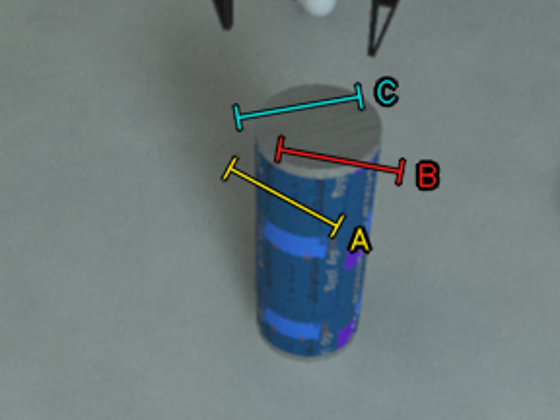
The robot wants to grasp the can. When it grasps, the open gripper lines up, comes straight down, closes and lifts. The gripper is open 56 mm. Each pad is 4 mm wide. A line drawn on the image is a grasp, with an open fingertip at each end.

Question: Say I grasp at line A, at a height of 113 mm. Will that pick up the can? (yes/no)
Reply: no
